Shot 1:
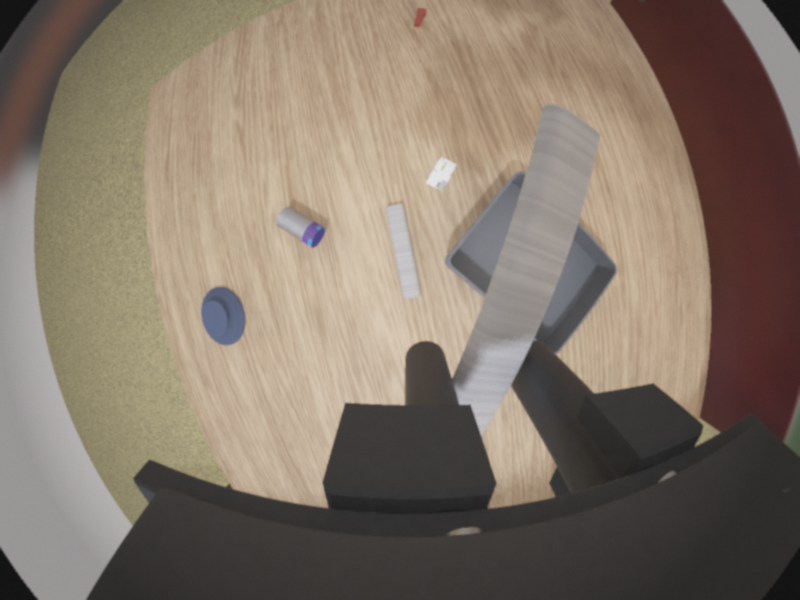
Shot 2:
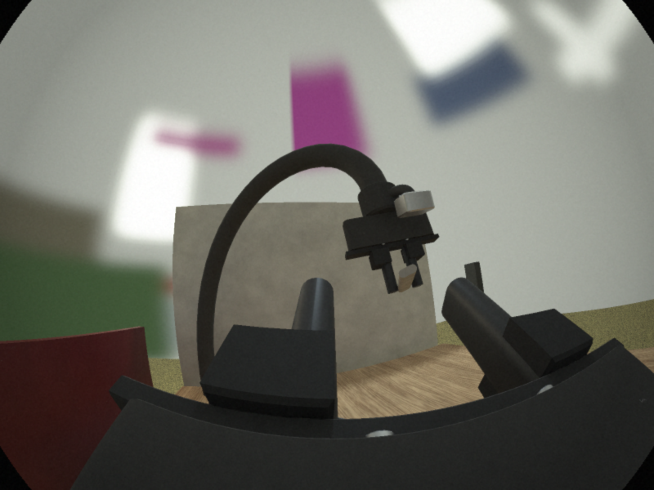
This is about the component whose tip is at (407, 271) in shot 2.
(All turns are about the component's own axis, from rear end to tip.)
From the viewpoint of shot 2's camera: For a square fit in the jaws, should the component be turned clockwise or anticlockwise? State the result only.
Clockwise
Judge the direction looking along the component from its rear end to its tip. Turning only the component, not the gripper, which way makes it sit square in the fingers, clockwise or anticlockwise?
Anticlockwise
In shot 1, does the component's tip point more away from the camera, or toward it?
Away
